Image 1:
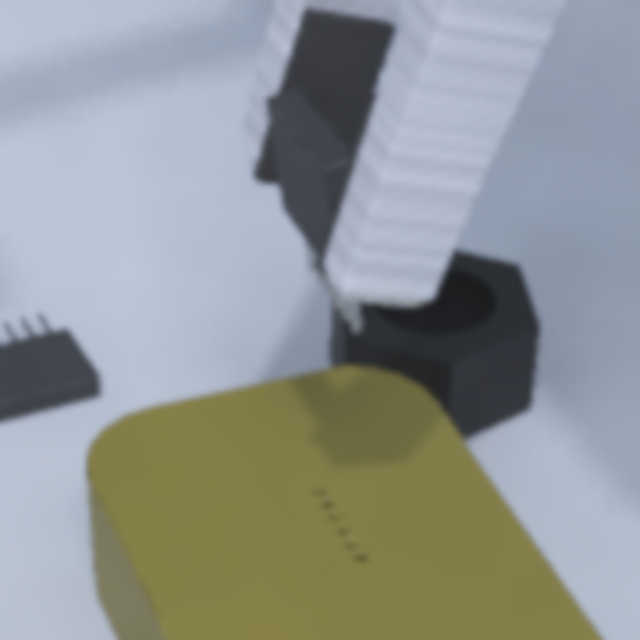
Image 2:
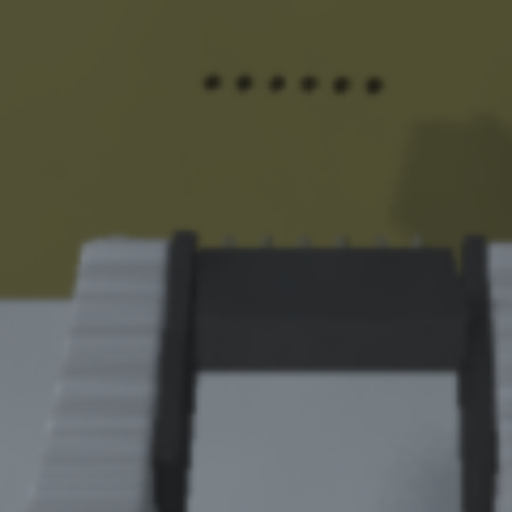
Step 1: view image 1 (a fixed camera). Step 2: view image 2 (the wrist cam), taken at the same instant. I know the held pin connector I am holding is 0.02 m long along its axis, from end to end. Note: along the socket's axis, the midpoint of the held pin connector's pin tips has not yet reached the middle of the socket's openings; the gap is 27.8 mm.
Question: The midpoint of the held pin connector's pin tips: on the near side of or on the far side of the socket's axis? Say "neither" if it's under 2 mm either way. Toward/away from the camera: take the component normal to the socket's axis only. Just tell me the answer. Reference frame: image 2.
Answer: neither
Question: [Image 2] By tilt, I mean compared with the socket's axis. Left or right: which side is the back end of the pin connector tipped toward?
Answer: Right
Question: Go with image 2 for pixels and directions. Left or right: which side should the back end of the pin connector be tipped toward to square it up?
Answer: Left
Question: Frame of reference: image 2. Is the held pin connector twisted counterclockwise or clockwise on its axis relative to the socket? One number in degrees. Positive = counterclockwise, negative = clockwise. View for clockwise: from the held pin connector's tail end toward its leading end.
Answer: 0
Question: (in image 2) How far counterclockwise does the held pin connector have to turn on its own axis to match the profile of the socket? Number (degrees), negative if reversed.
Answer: 0
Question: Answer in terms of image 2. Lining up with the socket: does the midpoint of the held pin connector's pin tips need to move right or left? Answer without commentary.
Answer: Left
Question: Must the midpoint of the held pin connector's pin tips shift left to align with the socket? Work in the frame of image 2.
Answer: Yes
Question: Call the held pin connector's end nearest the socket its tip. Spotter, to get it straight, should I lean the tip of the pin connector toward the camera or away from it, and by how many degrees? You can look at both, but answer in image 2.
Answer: Toward the camera, 8°
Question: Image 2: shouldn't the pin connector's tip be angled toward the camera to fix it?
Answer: yes
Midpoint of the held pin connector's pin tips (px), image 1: [334, 298]
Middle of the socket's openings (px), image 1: [339, 523]
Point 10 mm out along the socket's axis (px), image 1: [341, 451]
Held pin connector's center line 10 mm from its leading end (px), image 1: [322, 214]
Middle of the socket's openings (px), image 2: [294, 85]
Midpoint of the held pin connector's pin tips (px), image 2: [323, 240]
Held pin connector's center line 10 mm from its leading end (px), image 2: [327, 290]
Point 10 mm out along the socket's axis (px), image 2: [291, 136]
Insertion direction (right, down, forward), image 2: [-0.02, -0.36, 0.93]
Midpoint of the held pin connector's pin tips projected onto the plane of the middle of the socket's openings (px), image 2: [327, 83]
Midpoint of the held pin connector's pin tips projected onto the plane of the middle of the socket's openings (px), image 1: [329, 510]
